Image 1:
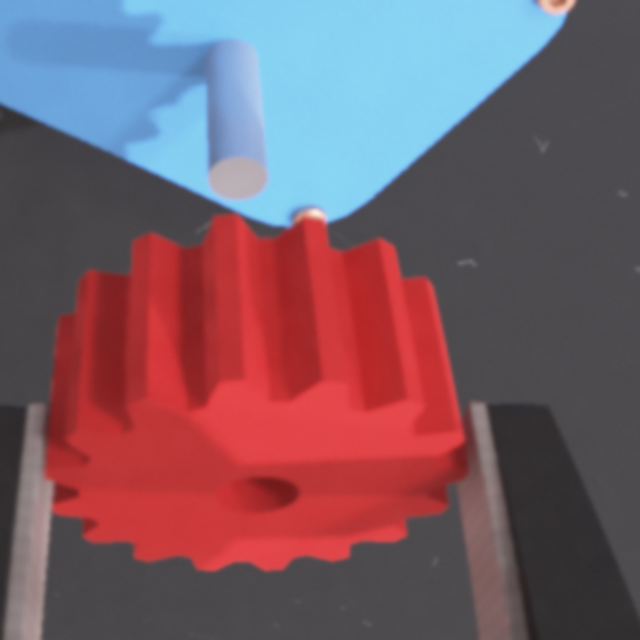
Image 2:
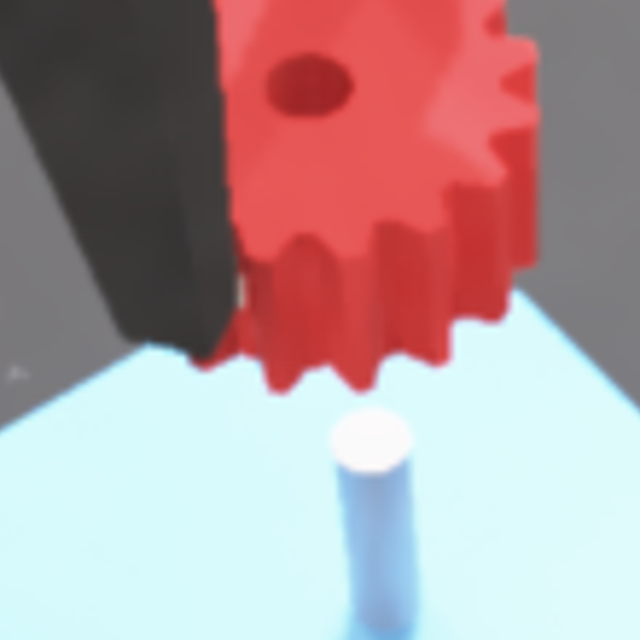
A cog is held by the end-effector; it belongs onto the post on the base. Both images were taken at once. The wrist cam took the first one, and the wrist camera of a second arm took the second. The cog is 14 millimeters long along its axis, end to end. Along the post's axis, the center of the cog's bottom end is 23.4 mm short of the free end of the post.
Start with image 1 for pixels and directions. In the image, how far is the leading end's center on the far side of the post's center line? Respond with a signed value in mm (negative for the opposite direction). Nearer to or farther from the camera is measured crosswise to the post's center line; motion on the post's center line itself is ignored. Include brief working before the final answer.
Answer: Image 1: leading end at (249, 346), post at (237, 179)
Image 2: leading end at (322, 229), post at (370, 440)
Let g be the gap along the axis, d the offset away from image 1's camera, and s the offset to the right in image 1
s ≈ 0.4 mm
In image 1 it looks 14.5 mm out along the axis: 0.69 g + 0.72 d = 14.5
In image 2 it looks -2.1 mm across the axis (right is positive): 0.94 d + 0.35 s = -2.1
Solving: g = 23.5 mm, d = -2.4 mm
=> -2.4
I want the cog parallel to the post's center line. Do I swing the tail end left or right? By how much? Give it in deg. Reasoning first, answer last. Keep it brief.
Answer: Leading end at (249, 346)
10 mm back along its center line: (255, 447)
If it were straight, that would be at (253, 447)
The difference has a component of 1.3 px right
At about 12.33 px/mm, that's 1.3 / 12.33 = 0.1 mm
Its tail end leans asin(0.1 / 10) = 1° that way, so its leading end points left
=> Left, 1°
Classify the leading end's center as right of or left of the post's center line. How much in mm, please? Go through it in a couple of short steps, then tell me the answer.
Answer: Leading end at (249, 346), post at (237, 179)
Gap along the axis ≈ 23.4 mm
Pushed straight on, it lands at (240, 163)
Its miss has a component of 3.4 px right
Scale that way ≈ 9.49 px/mm
Offset = 3.4 / 9.49 = 0.4 mm
=> Right, 0.4 mm
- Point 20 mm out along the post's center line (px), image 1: (244, 331)
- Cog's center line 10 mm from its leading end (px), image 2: (313, 131)
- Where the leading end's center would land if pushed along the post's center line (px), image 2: (344, 431)
